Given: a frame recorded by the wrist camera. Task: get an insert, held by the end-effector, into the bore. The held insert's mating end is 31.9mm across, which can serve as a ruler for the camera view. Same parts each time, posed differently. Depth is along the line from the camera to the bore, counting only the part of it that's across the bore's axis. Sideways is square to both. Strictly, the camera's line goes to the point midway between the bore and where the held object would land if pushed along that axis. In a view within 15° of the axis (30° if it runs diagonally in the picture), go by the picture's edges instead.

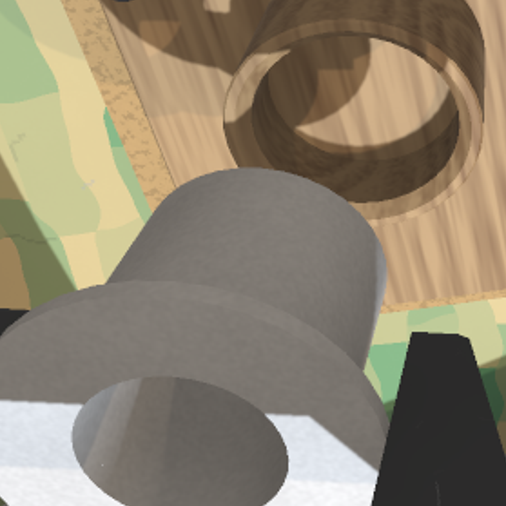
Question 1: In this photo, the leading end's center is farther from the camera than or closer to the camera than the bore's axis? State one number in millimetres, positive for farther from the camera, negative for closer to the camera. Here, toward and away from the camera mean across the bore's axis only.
6
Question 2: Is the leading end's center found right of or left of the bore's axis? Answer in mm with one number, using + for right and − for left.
-7
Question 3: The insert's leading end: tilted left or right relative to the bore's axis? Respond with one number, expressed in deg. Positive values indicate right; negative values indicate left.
5
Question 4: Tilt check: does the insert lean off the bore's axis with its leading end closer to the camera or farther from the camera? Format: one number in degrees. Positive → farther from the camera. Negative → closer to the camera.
2
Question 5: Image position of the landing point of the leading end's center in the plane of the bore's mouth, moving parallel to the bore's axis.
(302, 153)
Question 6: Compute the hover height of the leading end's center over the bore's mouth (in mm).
24

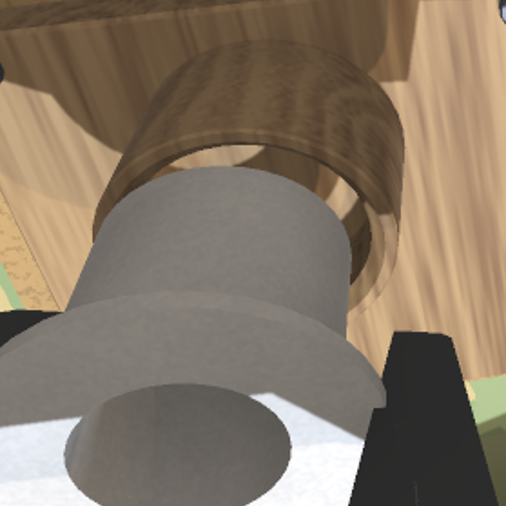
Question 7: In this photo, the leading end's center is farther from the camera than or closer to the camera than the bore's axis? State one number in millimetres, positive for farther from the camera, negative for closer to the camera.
0
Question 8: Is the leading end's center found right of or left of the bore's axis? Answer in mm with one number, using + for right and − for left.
-2
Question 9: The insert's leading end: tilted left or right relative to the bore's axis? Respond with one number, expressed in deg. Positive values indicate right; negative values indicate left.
-2
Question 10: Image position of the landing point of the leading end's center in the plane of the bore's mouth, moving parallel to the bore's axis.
(232, 243)
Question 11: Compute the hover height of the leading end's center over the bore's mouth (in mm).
3

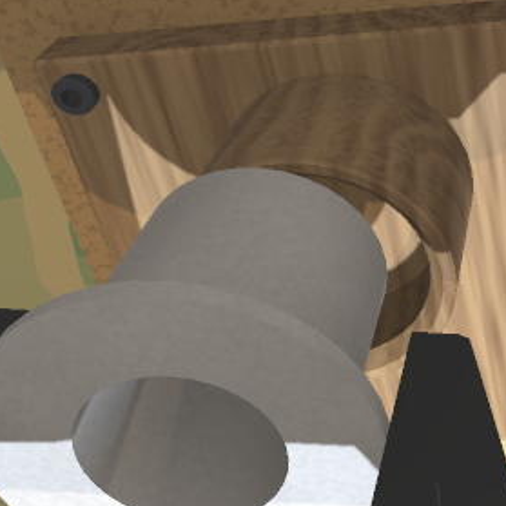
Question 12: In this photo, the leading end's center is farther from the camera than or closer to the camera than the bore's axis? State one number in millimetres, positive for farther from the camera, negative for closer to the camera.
-2
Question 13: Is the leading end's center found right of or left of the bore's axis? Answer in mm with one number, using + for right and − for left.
-6
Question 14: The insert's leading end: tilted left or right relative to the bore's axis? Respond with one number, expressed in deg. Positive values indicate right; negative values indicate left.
0
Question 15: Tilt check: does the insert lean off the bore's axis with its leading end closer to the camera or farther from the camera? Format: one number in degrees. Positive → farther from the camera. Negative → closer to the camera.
0
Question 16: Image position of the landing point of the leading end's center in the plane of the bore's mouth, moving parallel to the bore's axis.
(270, 258)
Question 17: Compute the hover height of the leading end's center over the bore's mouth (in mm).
2

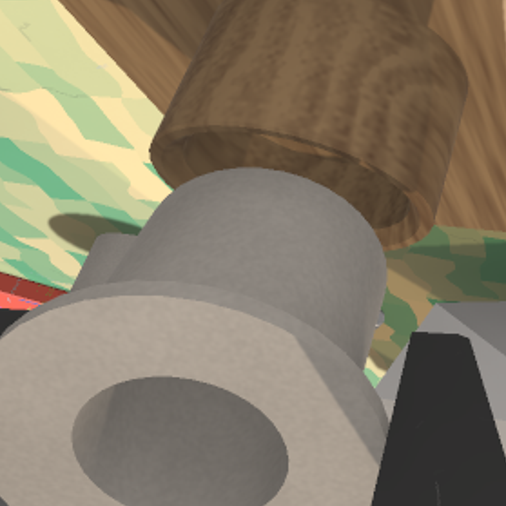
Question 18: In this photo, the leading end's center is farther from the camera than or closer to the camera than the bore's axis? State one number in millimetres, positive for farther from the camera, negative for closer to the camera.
0
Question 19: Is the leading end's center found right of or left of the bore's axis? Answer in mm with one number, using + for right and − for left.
0
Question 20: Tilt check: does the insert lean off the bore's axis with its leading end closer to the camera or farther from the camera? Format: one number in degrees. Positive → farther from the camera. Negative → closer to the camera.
29
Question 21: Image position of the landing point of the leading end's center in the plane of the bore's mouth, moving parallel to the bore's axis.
(292, 196)
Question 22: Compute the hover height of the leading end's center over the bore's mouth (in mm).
10

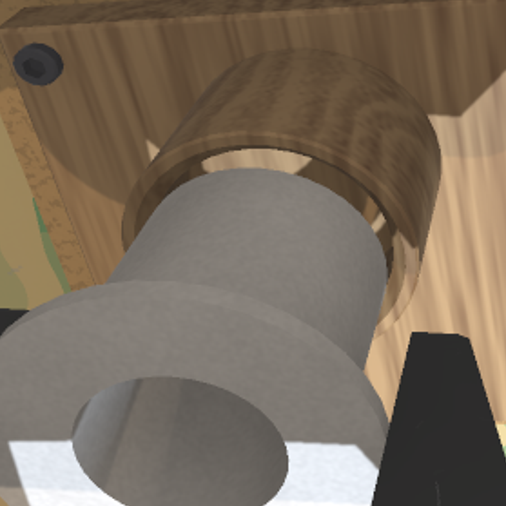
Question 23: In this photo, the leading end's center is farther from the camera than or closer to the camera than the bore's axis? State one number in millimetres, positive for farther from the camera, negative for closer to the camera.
0
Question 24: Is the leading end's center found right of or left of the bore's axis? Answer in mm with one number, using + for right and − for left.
0
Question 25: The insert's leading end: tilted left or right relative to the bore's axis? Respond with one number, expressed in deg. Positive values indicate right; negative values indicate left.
0
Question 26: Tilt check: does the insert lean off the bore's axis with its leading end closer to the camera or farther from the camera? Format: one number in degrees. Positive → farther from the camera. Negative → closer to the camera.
0
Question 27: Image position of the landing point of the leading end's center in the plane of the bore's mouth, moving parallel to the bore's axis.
(271, 256)
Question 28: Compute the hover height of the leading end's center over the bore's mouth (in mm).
2

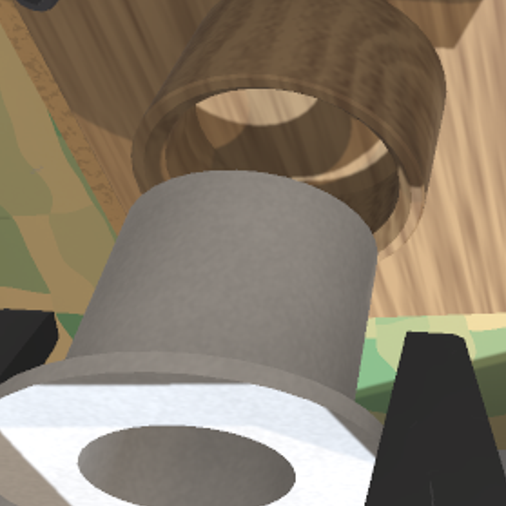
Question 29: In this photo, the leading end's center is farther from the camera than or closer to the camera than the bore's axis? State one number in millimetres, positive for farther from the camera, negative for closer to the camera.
3
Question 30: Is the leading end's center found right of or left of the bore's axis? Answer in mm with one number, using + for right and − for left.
0
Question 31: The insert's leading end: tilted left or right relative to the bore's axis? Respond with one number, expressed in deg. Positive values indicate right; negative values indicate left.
-4
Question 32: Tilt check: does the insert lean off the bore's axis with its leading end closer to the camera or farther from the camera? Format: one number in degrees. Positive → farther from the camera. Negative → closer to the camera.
-3
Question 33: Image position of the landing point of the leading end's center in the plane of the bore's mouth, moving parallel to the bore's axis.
(273, 198)
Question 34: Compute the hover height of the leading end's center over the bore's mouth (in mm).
9

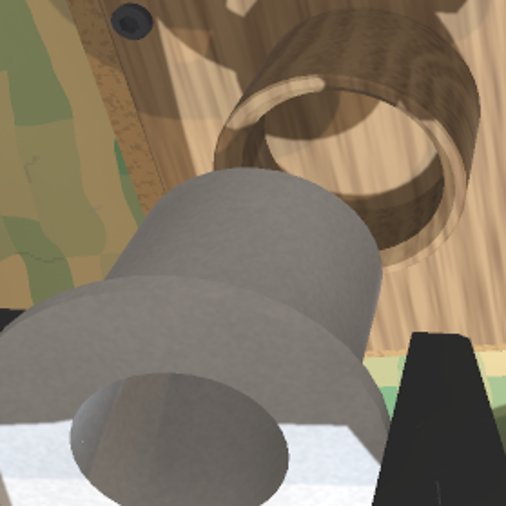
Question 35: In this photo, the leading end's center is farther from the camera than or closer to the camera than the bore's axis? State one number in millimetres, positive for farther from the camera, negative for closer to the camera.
-1
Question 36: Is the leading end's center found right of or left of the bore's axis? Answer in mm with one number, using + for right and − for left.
-6
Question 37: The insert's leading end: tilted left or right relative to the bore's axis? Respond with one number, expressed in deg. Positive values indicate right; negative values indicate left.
-1
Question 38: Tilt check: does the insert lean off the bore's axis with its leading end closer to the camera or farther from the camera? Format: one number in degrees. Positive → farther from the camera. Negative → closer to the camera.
3
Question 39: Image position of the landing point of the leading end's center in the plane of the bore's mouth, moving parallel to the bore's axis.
(307, 164)
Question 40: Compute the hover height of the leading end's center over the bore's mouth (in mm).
23

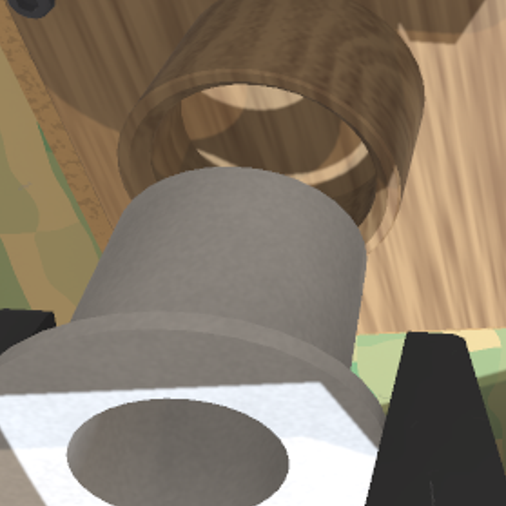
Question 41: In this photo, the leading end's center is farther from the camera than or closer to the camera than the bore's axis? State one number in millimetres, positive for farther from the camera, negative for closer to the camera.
1
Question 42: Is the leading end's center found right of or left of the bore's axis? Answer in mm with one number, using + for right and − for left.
2
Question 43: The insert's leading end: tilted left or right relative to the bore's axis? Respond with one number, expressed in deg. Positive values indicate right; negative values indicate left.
-5
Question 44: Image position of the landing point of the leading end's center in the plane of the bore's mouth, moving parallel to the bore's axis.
(270, 193)
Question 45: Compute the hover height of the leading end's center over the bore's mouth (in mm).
12
